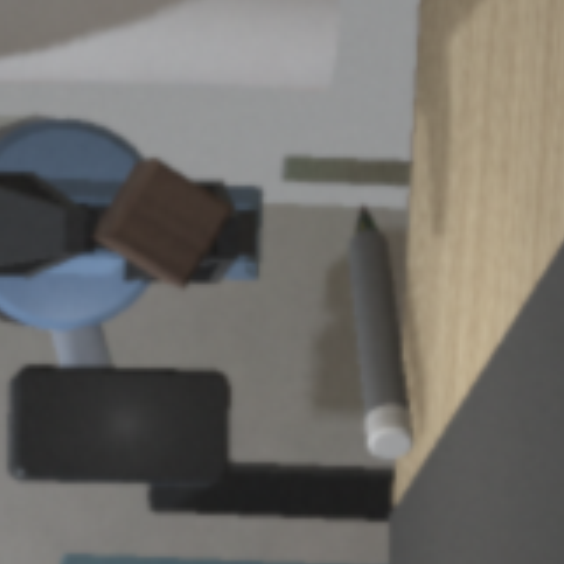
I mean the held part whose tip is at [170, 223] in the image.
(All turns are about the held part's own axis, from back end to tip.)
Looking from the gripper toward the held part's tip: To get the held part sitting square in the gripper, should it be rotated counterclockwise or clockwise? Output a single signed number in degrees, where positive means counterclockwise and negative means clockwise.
-30

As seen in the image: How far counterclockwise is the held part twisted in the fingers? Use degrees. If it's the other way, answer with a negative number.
-30

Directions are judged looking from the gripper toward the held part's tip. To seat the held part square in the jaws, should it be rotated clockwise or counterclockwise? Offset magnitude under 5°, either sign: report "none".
Clockwise

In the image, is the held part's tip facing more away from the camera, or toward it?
Toward

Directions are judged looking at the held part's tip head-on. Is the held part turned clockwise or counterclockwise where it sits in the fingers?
Clockwise
